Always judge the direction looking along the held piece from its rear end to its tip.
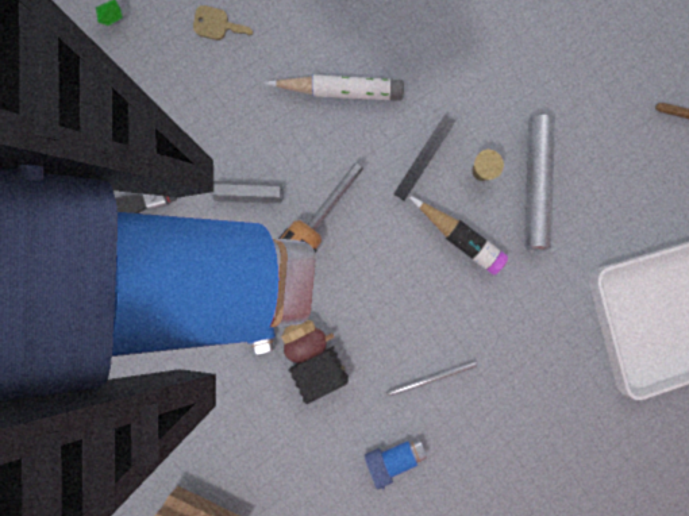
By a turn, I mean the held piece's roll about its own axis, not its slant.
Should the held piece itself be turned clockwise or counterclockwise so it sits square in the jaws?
Counterclockwise
